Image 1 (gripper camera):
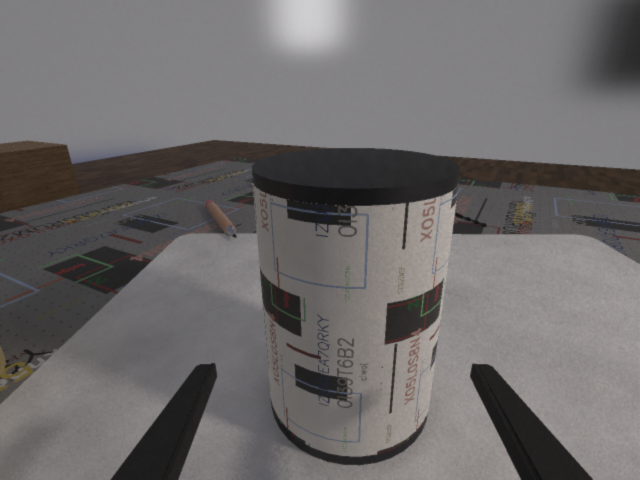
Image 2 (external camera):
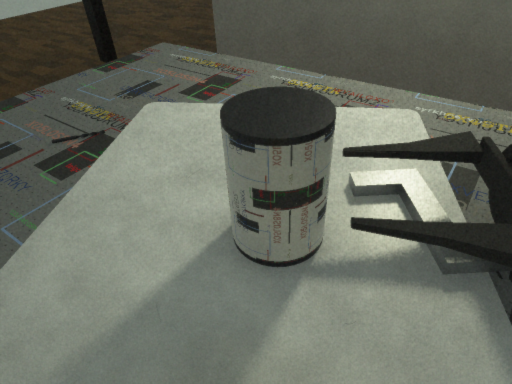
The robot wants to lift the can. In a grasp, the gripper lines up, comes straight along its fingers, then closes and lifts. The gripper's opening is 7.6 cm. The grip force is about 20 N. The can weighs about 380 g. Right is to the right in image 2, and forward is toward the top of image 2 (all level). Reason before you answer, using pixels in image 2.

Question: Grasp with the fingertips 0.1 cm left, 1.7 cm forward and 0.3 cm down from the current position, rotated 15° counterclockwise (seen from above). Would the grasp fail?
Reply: Open fingertips: (325, 146) and (357, 205)
Their height above the table: 5.4 cm
Way in: clear.
Between the pads: nothing. They close 1.0 cm short of it.
Answer: Yes
